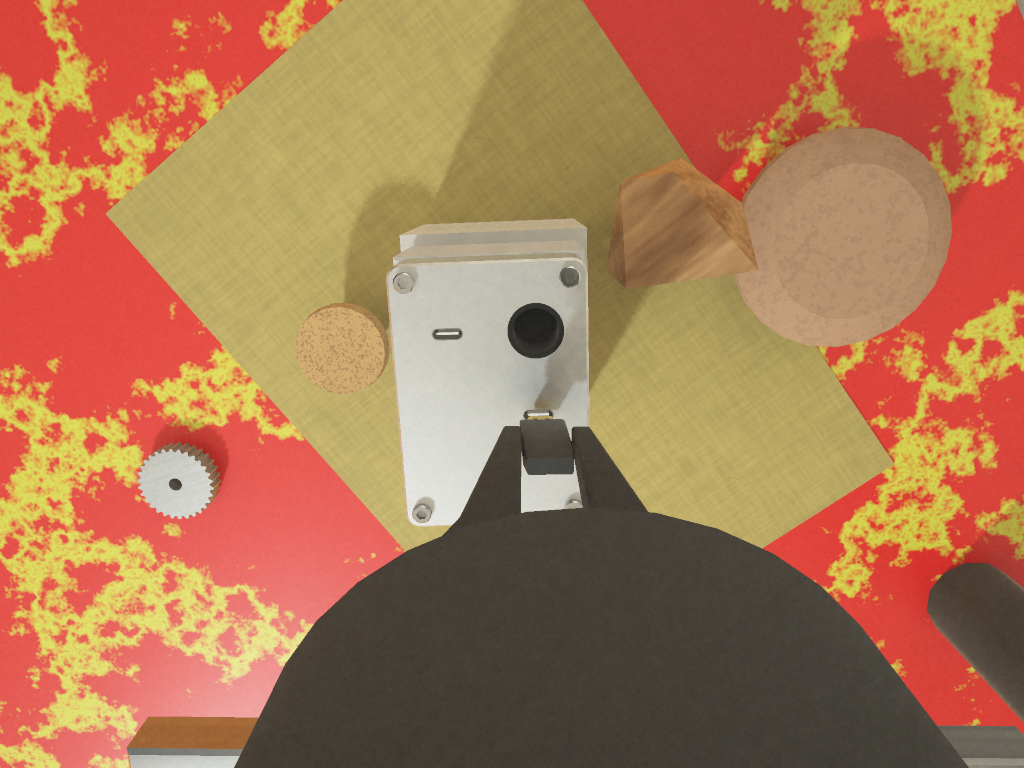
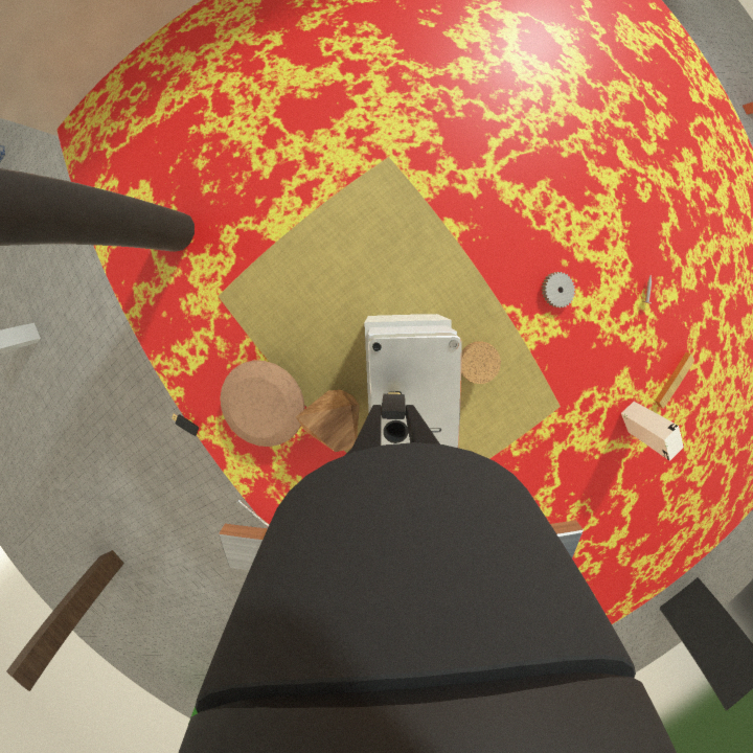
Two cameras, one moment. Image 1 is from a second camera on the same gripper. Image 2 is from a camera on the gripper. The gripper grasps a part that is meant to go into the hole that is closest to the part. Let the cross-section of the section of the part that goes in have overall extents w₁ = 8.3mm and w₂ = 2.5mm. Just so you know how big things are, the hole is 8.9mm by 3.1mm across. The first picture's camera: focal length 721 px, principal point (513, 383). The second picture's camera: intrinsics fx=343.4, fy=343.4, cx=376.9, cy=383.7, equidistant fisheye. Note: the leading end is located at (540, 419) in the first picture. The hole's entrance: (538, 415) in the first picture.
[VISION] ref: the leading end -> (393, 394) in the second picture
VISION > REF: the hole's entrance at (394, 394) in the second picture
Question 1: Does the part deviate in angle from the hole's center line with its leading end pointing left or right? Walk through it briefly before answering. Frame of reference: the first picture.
Leading end at (540, 419)
30 mm back along its center line: (548, 454)
If it were straight, that would be at (543, 454)
The difference has a component of 4.7 px right
At about 3.71 px/mm, that's 4.7 / 3.71 = 1.3 mm
Its tail end leans asin(1.3 / 30) = 2° that way, so its leading end points left
=> Left
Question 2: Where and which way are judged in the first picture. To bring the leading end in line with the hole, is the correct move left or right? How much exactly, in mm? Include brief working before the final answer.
Leading end at (540, 419), hole at (538, 415)
Gap along the axis ≈ 2.3 mm
Pushed straight in, it lands at (540, 417)
Its miss has a component of 1.9 px right
Scale that way ≈ 3.19 px/mm
Offset = 1.9 / 3.19 = 0.6 mm
=> Left, 0.6 mm
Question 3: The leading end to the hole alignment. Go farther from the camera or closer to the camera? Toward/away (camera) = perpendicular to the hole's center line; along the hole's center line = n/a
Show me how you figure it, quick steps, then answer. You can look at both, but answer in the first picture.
The first picture: leading end at (540, 419), hole at (538, 415)
The second picture: leading end at (393, 394), hole at (394, 394)
Let g be the gap along the axis, d the offset away from the first picture's camera, and s the offset to the right in the first picture
s ≈ 0.6 mm
In the first picture it looks 1.3 mm out along the axis: 0.31 g + 0.95 d = 1.3
In the second picture it looks 0.1 mm out along the axis: 0.3 g - 0.95 d - 0.05 s = 0.1
Solving: g = 2.3 mm, d = 0.6 mm
=> Closer
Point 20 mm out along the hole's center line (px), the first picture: (539, 437)
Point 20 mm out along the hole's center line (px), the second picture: (396, 404)
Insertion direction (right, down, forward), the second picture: [0.01, -0.27, 0.96]
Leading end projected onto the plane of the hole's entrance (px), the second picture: (393, 393)
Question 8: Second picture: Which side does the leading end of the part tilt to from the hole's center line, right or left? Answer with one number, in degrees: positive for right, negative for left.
2
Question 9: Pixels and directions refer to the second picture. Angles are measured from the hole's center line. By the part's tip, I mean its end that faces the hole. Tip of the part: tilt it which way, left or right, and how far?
2° to the left
